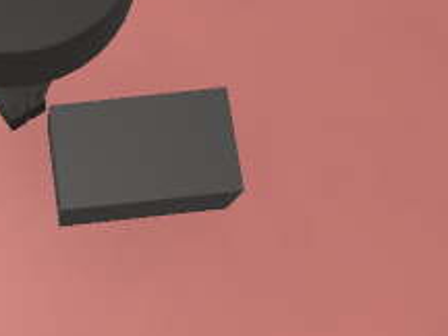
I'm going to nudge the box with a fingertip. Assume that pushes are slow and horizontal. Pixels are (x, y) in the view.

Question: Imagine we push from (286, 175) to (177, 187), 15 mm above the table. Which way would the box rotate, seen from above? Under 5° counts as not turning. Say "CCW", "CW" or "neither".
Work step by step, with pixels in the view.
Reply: In the view, it goes mostly left.
The center of mass is at (140, 158).
The push's line passes below the center of mass.
Pushing left, below the center of mass, turns it clockwise.
Answer: CW
